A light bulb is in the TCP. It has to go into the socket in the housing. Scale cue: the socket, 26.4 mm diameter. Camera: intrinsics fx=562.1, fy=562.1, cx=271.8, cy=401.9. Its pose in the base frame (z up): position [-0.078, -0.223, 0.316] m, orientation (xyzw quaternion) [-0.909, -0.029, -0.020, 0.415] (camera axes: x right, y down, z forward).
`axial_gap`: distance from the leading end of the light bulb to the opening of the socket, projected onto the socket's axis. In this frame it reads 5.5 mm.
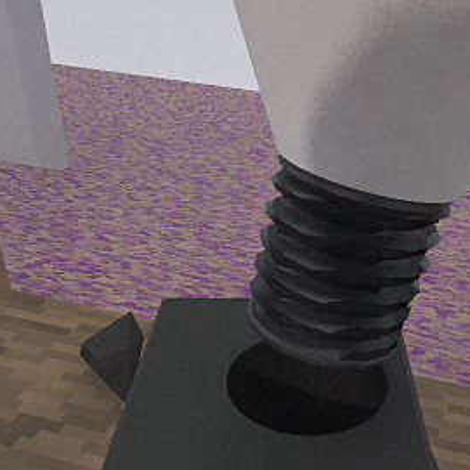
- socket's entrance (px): (306, 379)
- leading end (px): (320, 329)
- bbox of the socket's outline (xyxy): [226, 334, 388, 435]
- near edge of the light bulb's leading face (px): (320, 367)
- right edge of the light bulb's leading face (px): (388, 345)
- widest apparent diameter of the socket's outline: 162 px
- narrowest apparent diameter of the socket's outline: 101 px
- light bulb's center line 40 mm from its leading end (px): (402, 52)
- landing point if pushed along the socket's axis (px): (318, 356)
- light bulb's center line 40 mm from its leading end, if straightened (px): (336, 47)
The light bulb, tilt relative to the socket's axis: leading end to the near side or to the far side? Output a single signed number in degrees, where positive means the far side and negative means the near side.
-6
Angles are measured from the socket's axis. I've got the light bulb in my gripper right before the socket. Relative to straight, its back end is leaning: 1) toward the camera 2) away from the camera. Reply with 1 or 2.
2
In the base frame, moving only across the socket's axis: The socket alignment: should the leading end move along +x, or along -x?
-x
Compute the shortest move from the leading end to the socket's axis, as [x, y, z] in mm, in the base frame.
[-2.1, -6.4, -0.2]
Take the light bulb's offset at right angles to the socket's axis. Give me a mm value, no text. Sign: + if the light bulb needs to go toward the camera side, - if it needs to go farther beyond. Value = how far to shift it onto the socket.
6.5
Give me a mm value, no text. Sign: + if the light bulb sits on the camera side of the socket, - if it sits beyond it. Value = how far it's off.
-6.5
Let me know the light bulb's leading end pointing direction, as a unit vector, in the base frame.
[-0.14, -0.08, -0.99]
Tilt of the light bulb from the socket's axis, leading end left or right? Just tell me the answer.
left
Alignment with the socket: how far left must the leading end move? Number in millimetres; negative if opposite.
1.8
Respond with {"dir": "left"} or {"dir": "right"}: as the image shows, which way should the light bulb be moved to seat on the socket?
{"dir": "left"}
